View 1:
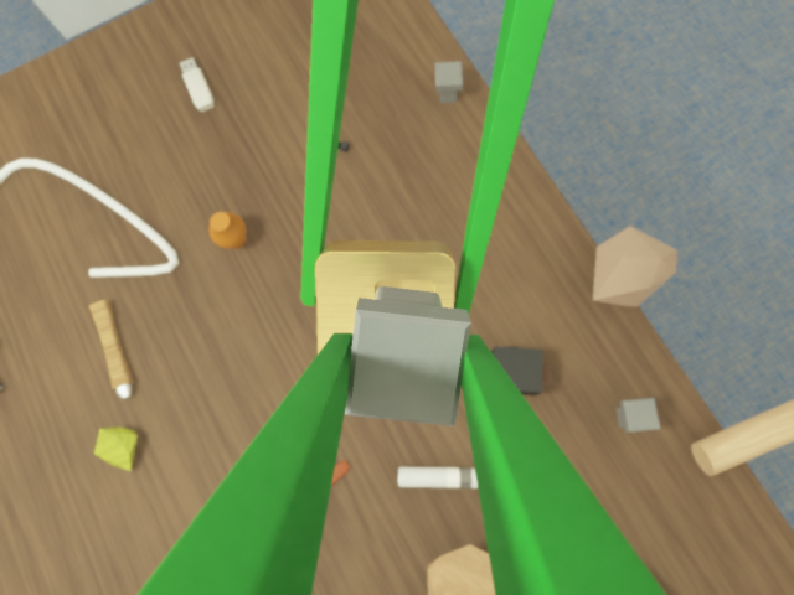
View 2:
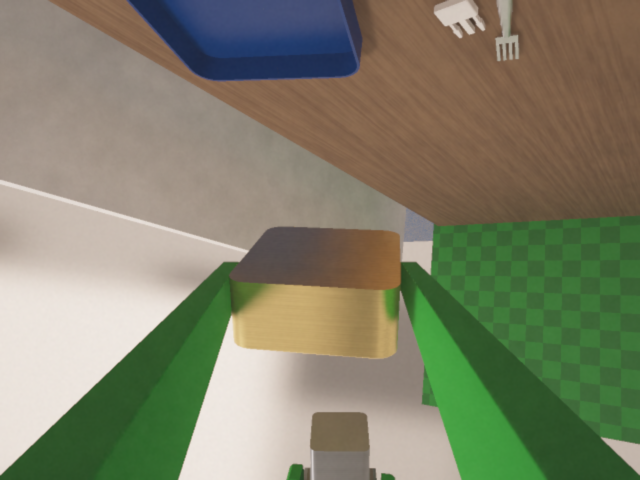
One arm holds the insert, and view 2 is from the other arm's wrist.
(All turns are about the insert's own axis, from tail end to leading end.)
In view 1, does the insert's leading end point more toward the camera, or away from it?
Away

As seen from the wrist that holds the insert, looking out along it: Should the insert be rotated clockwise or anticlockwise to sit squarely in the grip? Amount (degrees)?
Anticlockwise, 6 deg
